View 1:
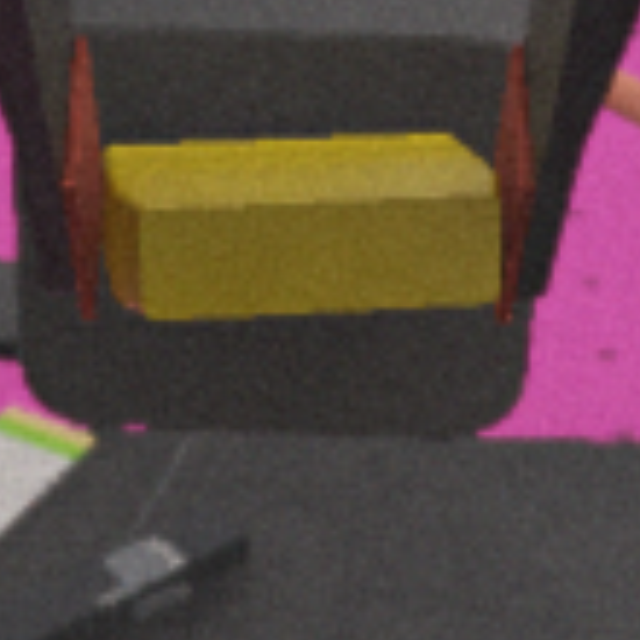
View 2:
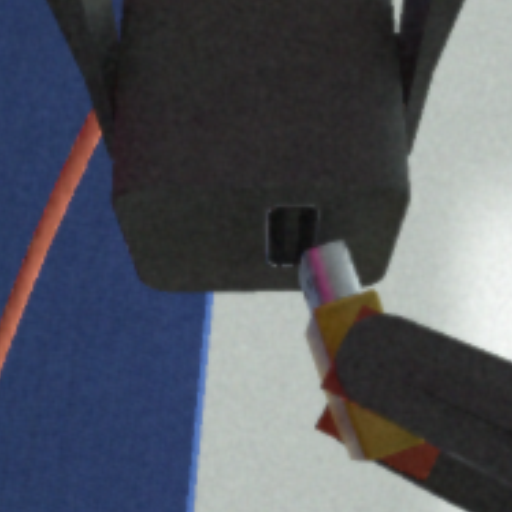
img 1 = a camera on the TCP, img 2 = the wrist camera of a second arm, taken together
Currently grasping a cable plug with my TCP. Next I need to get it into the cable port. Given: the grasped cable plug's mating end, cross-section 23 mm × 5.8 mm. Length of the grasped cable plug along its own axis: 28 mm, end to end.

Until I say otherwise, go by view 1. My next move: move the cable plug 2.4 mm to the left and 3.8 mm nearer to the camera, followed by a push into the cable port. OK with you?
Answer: No. That move goes the wrong way. Swing the cable plug's back end 8° to the left and 17° further from the camera, pivoting on its leading end. Move the cable plug 2.4 mm to the left and 3.8 mm further from the camera. Then slide it straight in.
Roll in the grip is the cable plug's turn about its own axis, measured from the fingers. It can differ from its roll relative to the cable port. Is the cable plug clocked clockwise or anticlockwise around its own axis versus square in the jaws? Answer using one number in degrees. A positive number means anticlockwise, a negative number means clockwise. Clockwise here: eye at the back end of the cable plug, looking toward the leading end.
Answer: 1
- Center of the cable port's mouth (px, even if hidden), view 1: (233, 200)
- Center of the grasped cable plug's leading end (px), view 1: (265, 174)
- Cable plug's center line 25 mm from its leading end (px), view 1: (315, 246)
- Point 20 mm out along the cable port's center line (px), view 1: (225, 333)
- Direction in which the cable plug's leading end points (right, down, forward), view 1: [-0.13, -0.20, 0.97]
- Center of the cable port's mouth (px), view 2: (291, 237)
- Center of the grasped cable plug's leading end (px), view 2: (319, 259)
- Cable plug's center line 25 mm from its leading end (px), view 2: (377, 430)
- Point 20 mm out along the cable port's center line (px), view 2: (295, 380)
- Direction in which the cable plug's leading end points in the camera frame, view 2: [-0.30, -0.90, 0.33]
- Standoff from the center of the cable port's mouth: 2.4 mm
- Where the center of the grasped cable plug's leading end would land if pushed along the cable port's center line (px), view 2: (318, 242)
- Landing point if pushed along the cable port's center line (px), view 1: (265, 160)
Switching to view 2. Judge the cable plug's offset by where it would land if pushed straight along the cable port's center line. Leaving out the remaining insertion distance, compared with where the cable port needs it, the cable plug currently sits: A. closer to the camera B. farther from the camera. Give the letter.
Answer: B
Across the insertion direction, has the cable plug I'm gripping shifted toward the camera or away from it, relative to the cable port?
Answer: It has shifted away from the camera.
